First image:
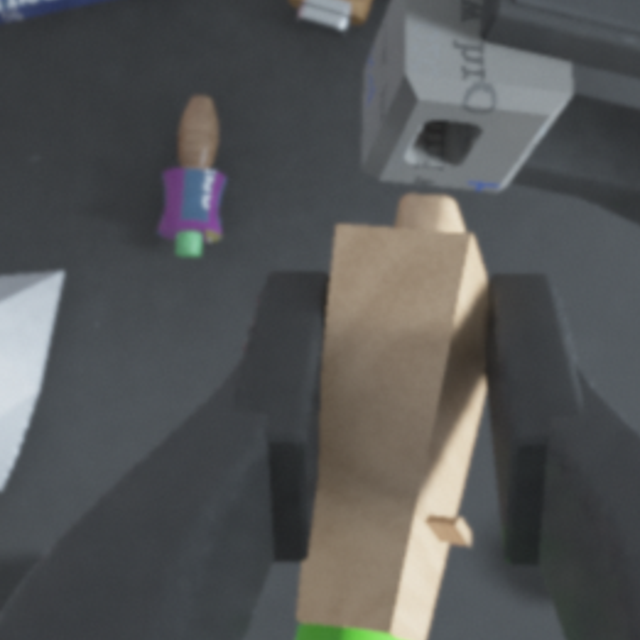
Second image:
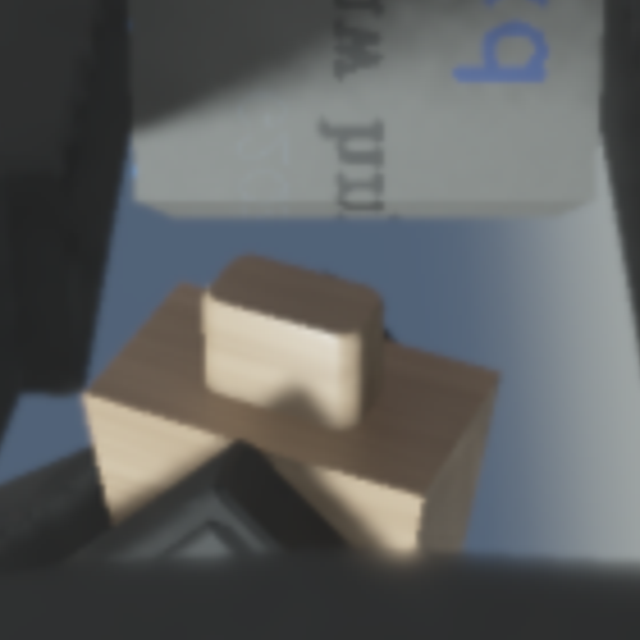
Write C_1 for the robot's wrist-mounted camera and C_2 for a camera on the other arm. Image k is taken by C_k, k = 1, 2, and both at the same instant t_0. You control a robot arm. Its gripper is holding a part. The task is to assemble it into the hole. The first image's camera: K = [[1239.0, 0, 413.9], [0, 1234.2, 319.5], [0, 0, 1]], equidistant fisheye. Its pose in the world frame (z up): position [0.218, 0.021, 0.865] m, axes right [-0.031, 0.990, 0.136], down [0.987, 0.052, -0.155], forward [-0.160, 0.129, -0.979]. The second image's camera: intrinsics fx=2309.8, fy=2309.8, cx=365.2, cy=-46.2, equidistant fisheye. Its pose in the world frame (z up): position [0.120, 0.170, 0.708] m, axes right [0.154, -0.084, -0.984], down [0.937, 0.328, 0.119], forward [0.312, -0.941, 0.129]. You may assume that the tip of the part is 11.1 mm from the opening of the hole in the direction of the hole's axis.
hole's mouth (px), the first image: [442, 144]
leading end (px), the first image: [434, 217]
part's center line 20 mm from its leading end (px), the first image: [405, 388]
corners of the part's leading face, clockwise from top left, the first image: [400, 193], [452, 196], [467, 240], [417, 237]
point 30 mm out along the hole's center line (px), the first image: [442, 393]
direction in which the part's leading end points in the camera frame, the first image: [0.16, -0.92, 0.36]
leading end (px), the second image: [294, 294]
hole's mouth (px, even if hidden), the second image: [353, 147]
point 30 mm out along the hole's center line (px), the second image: [354, 556]
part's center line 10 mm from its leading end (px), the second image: [294, 414]
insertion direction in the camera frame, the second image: [0.00, -0.94, -0.33]
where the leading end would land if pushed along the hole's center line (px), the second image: [291, 135]
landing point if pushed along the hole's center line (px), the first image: [434, 128]
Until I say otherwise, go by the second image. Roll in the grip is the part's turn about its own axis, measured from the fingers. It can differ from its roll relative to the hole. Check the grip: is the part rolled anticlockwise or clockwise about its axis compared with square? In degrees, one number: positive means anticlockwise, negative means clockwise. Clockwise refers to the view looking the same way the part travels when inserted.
10.9
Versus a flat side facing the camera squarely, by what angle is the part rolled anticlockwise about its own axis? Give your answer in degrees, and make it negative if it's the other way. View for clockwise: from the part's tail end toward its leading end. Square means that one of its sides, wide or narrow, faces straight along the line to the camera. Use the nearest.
25.0
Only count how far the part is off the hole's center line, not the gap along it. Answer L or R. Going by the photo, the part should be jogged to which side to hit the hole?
R
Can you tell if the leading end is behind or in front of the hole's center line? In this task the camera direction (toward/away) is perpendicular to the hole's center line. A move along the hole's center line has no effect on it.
behind
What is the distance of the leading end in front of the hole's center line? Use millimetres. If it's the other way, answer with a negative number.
-2
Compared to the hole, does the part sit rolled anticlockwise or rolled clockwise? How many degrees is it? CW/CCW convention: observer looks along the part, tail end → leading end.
23.5° anticlockwise
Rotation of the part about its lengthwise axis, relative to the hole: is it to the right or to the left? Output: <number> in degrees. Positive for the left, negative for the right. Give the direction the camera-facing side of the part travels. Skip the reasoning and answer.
23.5
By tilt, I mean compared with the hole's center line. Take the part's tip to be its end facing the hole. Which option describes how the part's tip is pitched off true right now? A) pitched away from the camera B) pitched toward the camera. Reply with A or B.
B
